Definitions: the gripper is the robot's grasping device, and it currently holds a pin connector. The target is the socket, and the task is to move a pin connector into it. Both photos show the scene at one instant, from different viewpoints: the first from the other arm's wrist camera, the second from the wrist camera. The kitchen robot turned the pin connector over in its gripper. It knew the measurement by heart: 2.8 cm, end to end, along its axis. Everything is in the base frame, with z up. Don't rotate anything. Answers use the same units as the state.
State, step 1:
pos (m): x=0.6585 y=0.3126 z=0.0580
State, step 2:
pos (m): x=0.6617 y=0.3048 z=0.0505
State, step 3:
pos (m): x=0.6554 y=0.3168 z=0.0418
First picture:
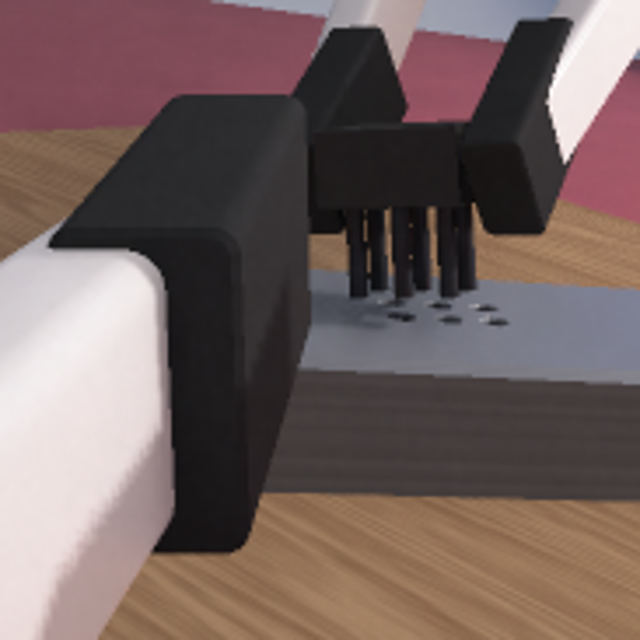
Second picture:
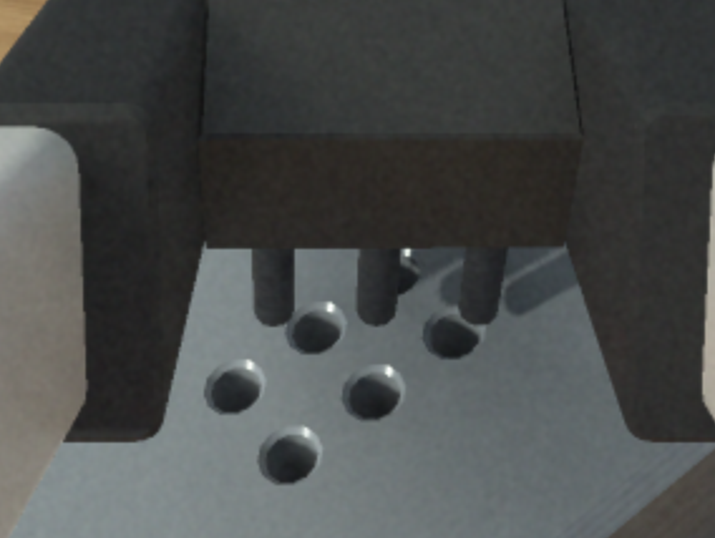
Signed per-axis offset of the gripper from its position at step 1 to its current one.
x=-0.0031 y=0.0042 z=-0.0162
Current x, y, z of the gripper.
x=0.6554 y=0.3168 z=0.0418
